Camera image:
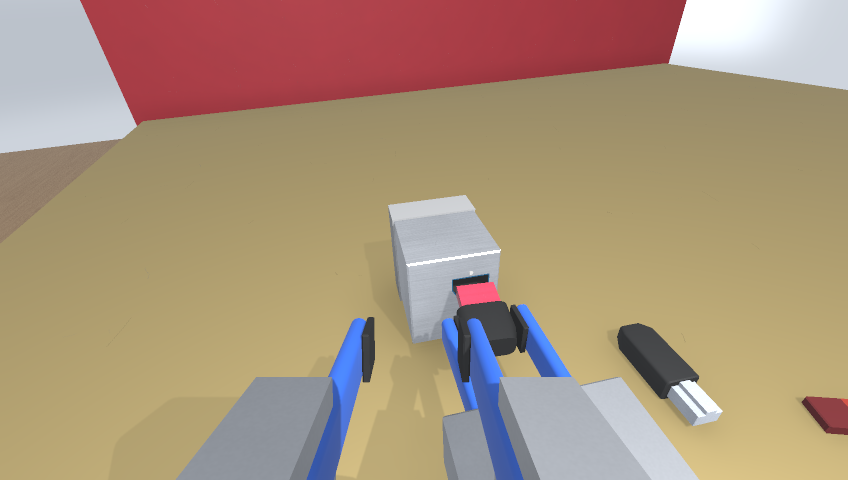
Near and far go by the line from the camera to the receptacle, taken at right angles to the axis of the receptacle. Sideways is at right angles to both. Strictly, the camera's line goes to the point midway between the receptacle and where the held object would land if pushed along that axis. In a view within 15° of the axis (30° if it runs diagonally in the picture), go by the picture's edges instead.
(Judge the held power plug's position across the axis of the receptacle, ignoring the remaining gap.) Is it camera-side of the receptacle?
Yes.
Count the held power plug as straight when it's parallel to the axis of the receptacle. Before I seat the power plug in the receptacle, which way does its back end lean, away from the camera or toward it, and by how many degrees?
Away from the camera, by 4 degrees.
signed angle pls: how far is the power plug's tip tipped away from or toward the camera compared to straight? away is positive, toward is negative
-4°
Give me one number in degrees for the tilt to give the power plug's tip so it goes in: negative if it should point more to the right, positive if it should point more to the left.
+7°
